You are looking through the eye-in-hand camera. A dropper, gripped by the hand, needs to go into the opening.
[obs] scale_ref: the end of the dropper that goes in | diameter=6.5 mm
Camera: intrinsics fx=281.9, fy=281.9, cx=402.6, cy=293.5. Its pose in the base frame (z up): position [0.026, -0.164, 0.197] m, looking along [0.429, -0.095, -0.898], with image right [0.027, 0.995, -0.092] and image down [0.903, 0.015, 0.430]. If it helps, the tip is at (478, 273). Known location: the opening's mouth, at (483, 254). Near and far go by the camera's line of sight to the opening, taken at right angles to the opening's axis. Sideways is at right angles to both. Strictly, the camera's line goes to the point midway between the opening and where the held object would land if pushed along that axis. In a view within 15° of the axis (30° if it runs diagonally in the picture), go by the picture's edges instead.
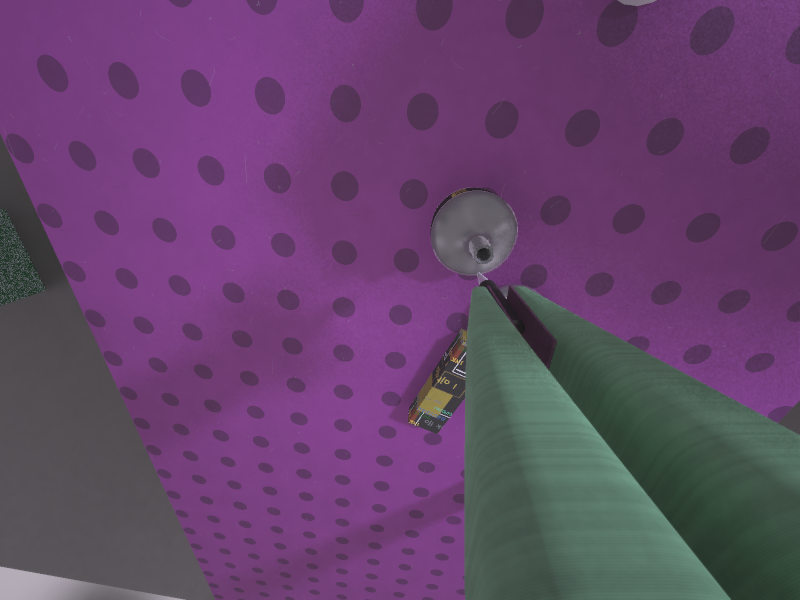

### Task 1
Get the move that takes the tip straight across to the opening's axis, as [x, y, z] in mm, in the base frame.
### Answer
[-9.8, 2.3, 0.0]
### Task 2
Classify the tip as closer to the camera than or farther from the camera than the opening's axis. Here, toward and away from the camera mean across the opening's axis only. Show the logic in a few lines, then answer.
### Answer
Tip at (478, 273), opening at (483, 254)
Gap along the axis ≈ 1.8 mm
Pushed straight in, it lands at (477, 272)
Its miss has a component of 13.3 px farther from the camera
Scale that way ≈ 1.74 px/mm
Offset = 13.3 / 1.74 = 7.6 mm
So: Farther
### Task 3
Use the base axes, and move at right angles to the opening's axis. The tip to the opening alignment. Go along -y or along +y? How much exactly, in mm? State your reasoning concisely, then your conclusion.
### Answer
Move right ≈ 6.6 mm, along [-0.46, 0.89, 0.00]
Move farther from the camera ≈ -7.7 mm, along [0.89, 0.46, 0.00]
y: 6.6 × 0.89 + -7.7 × 0.46 = 2.3 mm
So: +y, 2.3 mm
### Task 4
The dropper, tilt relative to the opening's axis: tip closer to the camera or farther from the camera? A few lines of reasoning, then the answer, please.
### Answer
Tip at (478, 273)
10 mm back along its center line: (482, 280)
If it were straight, that would be at (481, 280)
The difference has a component of 1.0 px farther from the camera
At about 1.8 px/mm, that's 1.0 / 1.8 = 0.6 mm
Its rear end leans asin(0.6 / 10) = 3° that way, so its tip points closer to the camera
So: Closer
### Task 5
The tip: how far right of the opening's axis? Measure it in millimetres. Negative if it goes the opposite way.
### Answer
-6.6
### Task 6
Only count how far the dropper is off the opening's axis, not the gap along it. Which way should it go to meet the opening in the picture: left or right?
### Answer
Right
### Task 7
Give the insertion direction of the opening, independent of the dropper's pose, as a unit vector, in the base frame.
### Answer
[0.00, 0.00, -1.00]
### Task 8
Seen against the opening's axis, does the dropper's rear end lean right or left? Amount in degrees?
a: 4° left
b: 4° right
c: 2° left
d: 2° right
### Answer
b
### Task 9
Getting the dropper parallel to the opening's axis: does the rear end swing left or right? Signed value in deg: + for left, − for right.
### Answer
4
